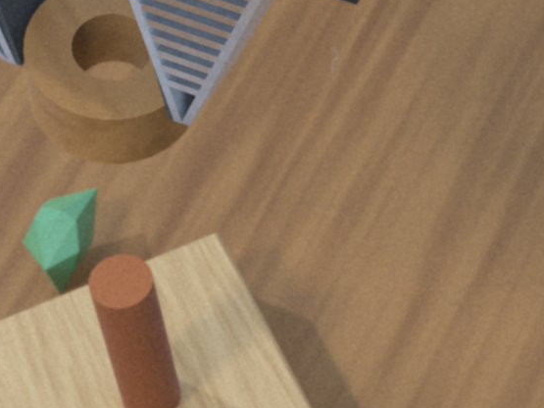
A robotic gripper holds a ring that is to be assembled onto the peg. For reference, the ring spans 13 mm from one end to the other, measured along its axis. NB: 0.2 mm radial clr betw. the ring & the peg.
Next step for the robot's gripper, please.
Tilt the ring's top 6 degrees to the left and 6 degrees away from the viewer, pivoting on its lower end. Shift the ring 7 mm to the left and 8 mm away from the viewer. Then guide it straight on.
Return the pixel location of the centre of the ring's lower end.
[114, 93]
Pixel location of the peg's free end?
[120, 281]
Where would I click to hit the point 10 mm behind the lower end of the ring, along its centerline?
[112, 58]
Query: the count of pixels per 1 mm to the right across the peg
5.2
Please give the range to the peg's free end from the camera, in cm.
41.9 cm
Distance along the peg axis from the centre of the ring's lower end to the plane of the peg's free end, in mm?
64 mm
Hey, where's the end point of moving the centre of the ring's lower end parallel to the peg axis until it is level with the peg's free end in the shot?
[165, 303]
